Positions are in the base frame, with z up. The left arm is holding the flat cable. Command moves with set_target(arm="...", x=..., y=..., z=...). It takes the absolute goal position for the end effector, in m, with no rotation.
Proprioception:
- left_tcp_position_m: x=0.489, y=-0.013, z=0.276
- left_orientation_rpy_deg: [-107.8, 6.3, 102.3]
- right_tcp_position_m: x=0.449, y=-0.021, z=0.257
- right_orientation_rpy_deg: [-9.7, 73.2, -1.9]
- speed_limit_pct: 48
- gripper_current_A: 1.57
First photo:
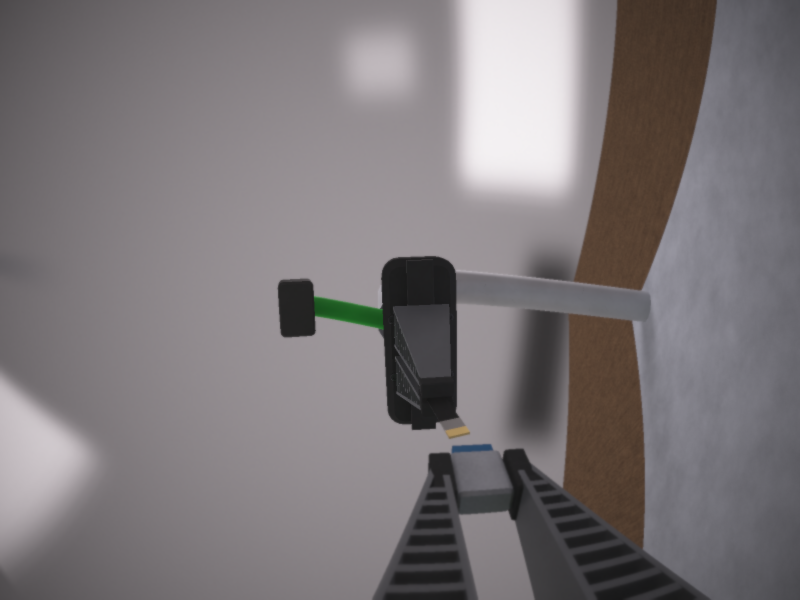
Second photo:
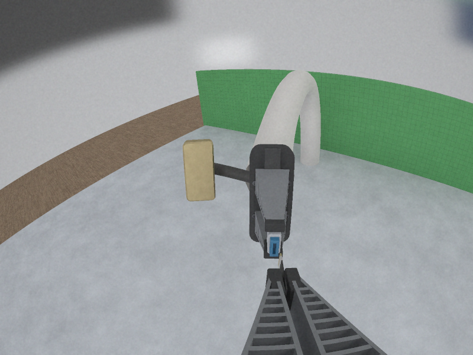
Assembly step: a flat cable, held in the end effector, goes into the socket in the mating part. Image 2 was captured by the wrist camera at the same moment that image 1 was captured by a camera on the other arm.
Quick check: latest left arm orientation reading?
[-107.8, 6.3, 102.3]

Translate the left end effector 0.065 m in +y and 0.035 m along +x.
set_target(arm="left", x=0.524, y=0.052, z=0.276)
